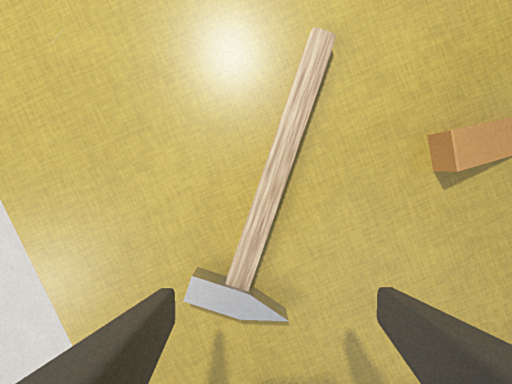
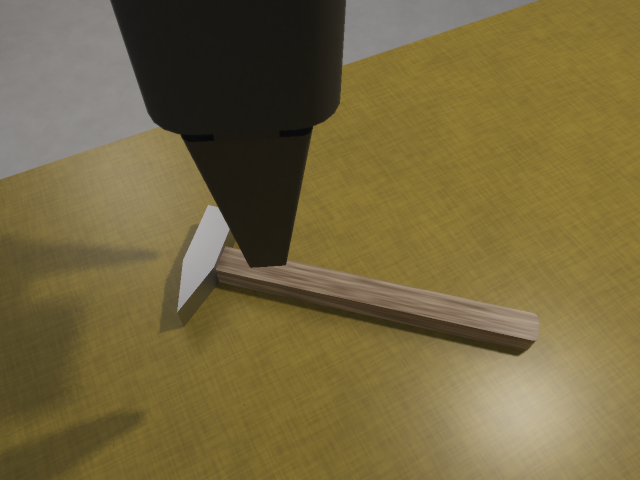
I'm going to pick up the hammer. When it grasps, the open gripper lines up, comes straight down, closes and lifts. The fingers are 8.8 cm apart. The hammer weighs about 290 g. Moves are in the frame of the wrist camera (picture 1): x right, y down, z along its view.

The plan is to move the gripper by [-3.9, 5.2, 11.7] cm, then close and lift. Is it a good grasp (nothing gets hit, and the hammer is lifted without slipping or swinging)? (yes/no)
no

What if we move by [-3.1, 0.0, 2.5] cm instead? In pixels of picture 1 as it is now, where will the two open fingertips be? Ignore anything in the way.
[129, 286] and [297, 285]

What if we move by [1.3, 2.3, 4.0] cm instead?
[218, 317] and [369, 316]

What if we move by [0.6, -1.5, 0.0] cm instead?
[188, 271] and [390, 270]

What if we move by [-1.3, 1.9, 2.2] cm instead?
[160, 326] and [332, 325]

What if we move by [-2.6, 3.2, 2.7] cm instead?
[141, 345] and [307, 344]

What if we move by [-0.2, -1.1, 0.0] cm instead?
[171, 279] and [372, 278]

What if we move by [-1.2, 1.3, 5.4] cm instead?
[180, 291] and [320, 290]
